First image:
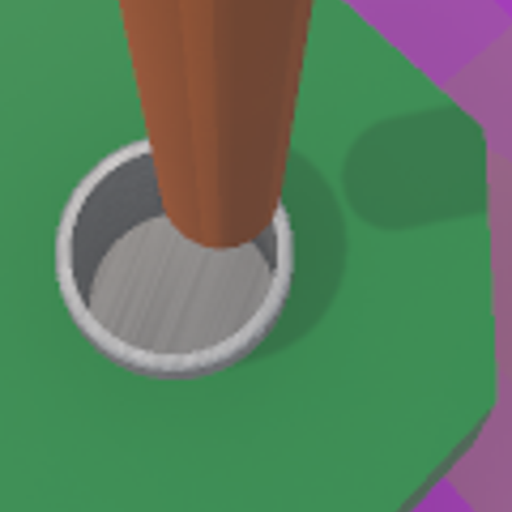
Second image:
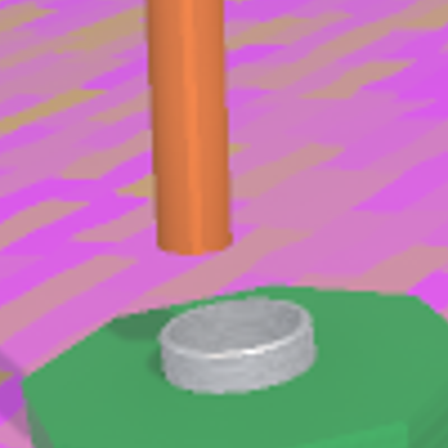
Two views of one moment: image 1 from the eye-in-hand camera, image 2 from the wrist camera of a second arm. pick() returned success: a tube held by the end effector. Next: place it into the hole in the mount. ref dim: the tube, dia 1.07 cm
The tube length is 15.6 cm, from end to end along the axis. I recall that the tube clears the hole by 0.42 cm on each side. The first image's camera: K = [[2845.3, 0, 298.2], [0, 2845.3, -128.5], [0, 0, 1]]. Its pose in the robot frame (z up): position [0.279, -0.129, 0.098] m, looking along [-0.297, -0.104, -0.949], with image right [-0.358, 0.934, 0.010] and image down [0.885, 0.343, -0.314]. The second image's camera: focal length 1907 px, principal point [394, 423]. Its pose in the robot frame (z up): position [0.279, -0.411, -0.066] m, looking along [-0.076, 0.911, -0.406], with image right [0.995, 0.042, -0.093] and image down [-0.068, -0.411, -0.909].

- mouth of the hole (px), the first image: [174, 250]
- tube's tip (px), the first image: [220, 188]
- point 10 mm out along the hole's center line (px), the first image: [170, 229]
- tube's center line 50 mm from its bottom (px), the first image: [219, 111]
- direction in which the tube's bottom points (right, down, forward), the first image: [-0.02, 0.22, 0.98]
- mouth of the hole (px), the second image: [235, 325]
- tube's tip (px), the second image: [194, 244]
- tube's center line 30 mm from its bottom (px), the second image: [185, 33]
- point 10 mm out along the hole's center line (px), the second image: [226, 259]
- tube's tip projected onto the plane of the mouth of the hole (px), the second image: [205, 319]
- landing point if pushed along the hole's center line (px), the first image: [222, 214]
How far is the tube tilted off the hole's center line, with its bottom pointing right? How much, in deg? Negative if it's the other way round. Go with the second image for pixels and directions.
-5
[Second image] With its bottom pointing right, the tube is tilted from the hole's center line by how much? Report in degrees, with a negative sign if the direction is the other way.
-5
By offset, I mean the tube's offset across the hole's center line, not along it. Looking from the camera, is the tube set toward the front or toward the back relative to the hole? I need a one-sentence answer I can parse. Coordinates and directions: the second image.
It is set toward the back.
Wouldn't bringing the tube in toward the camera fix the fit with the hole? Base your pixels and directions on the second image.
Yes
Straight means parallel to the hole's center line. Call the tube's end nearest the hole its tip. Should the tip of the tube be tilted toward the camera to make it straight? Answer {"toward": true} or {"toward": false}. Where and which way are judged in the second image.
{"toward": false}
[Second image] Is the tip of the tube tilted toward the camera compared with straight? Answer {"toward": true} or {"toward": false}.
{"toward": true}
